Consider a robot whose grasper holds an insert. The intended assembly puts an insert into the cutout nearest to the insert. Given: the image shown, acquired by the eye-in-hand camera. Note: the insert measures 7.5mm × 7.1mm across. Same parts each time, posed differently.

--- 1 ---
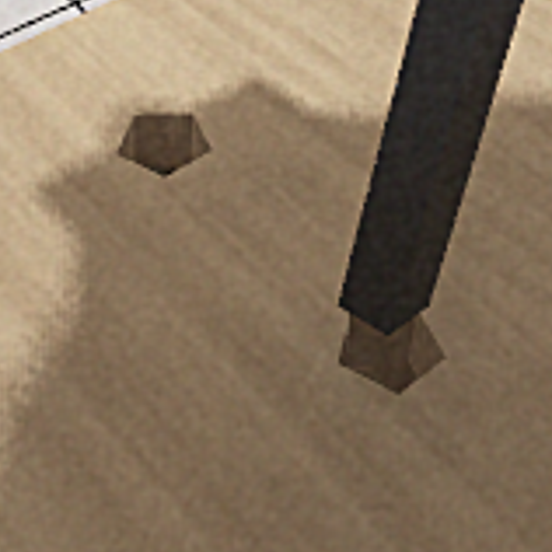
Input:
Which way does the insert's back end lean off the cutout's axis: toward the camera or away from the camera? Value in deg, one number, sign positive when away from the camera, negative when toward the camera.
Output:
-5
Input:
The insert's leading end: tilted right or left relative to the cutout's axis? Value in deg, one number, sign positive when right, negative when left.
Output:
-7
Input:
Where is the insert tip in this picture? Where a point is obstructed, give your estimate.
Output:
x=380, y=295
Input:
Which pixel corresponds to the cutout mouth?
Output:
x=389, y=345
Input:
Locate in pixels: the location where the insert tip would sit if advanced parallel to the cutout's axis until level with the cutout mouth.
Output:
x=377, y=323

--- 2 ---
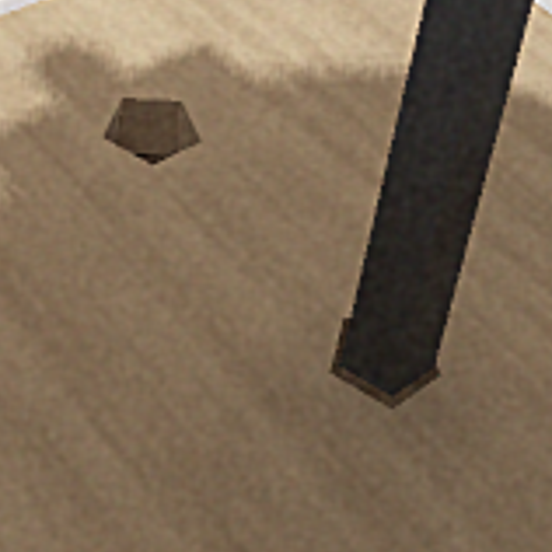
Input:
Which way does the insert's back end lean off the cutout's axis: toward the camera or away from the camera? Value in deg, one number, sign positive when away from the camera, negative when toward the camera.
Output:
0
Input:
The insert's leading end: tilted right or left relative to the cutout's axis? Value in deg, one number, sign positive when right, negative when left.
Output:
0
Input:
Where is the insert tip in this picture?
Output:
x=384, y=356
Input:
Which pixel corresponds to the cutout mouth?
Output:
x=383, y=358
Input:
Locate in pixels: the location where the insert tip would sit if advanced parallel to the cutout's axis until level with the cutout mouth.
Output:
x=383, y=358

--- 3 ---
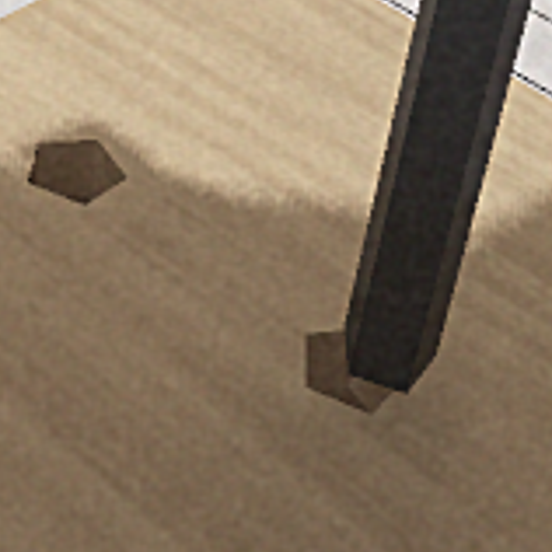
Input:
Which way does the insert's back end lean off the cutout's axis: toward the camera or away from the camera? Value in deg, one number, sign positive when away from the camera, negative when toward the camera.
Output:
-5
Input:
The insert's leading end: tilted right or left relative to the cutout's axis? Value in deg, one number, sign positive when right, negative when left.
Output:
2
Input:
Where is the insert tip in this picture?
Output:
x=385, y=355
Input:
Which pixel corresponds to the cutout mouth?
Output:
x=351, y=367
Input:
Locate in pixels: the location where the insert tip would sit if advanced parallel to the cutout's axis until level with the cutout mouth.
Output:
x=376, y=385

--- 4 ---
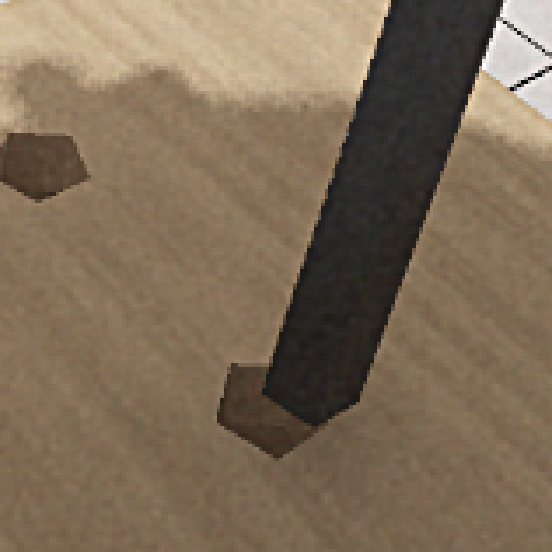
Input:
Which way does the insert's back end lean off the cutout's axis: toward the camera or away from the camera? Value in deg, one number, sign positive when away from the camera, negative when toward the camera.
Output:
3
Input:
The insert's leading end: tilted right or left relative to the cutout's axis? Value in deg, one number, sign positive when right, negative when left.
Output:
-3
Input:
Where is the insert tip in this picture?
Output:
x=306, y=388
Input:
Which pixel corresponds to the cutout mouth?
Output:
x=270, y=405
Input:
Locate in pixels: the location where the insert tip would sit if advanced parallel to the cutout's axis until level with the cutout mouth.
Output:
x=301, y=406

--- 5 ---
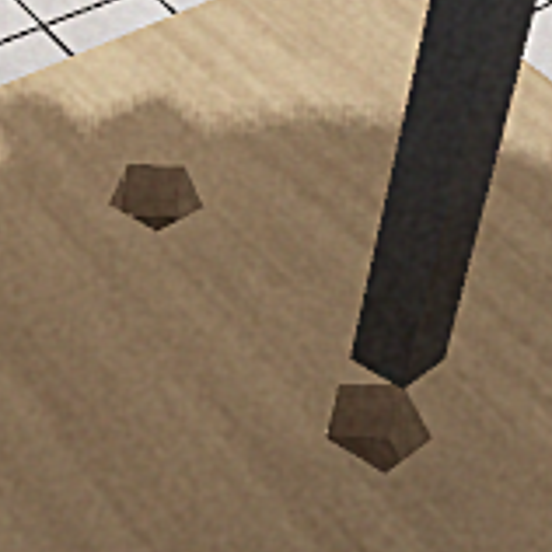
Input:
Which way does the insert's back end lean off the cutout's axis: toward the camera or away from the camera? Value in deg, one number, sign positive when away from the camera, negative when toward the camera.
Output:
-1
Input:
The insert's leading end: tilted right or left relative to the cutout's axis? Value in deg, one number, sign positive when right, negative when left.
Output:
0
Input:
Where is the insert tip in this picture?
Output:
x=394, y=349
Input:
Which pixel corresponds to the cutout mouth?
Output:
x=377, y=422
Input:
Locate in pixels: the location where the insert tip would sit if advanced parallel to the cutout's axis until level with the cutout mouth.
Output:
x=372, y=437

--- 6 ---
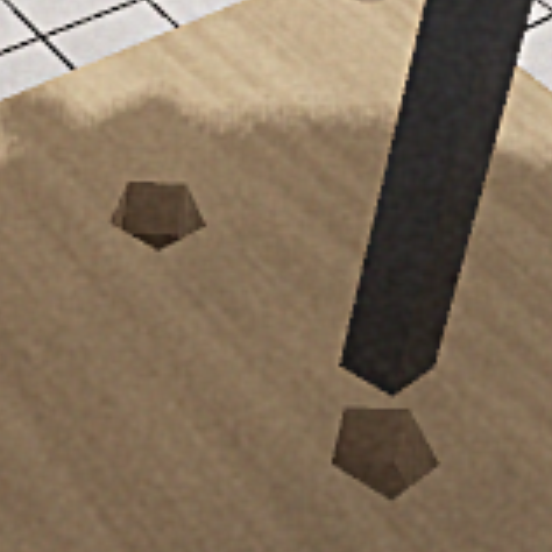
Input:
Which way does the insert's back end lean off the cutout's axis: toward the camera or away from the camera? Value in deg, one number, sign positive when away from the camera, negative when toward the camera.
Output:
0
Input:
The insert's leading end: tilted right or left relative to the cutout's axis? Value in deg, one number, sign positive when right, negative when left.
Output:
0
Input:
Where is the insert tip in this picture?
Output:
x=384, y=356
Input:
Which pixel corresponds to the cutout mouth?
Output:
x=383, y=448
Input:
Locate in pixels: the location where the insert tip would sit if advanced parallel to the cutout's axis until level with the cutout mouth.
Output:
x=362, y=441
